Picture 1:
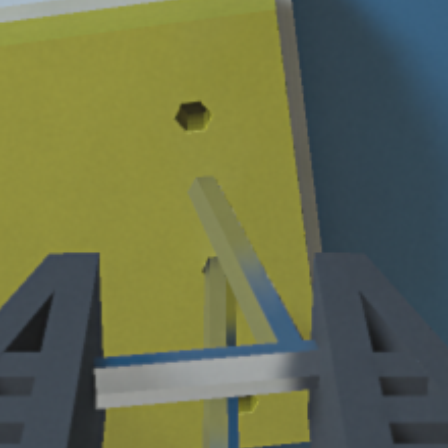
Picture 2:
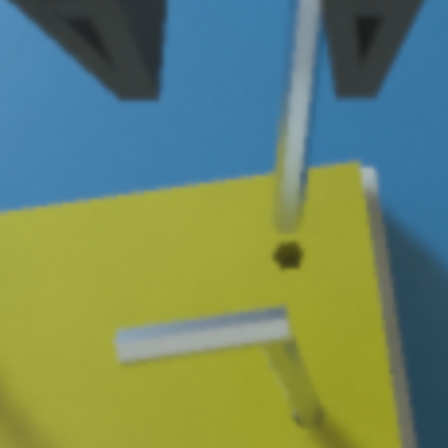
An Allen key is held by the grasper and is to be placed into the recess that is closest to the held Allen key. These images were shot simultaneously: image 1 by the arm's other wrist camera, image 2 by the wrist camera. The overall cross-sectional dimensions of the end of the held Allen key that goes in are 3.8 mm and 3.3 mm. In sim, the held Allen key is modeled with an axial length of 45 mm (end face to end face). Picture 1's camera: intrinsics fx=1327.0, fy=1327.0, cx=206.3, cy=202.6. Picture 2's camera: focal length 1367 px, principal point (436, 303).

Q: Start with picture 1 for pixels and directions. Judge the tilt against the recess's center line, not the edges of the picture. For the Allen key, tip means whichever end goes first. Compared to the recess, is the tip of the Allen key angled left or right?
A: Left.

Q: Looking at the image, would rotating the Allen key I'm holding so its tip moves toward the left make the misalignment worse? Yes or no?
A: Yes

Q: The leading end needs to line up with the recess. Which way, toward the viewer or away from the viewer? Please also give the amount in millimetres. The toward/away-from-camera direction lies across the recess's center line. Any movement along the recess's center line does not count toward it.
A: 1 mm toward

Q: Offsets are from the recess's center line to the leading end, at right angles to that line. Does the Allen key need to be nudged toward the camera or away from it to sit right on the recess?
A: Toward it

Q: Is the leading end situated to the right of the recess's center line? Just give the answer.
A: yes

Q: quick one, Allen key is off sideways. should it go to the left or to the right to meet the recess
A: to the left

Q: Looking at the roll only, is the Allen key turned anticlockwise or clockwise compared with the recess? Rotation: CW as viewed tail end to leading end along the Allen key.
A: clockwise

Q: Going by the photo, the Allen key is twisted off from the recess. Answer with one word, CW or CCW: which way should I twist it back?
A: CCW

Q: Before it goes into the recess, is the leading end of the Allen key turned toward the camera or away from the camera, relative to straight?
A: away

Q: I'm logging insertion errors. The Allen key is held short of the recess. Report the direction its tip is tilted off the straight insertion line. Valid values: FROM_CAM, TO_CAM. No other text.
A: FROM_CAM
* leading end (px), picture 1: (204, 190)
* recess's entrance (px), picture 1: (193, 117)
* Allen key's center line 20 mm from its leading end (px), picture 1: (238, 257)
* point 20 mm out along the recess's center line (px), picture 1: (191, 208)
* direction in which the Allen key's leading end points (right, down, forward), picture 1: [-0.16, -0.32, 0.93]
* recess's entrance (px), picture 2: (289, 255)
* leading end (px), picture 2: (286, 223)
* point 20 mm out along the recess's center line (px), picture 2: (269, 198)
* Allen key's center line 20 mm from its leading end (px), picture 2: (296, 122)
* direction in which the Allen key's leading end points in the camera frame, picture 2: [-0.15, 0.50, 0.85]
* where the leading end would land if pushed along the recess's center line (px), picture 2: (299, 263)
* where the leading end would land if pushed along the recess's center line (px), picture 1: (205, 125)

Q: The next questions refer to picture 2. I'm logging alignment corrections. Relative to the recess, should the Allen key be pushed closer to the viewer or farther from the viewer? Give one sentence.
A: It should be pushed farther from the viewer.

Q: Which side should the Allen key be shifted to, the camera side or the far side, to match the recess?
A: The far side, 1 mm.
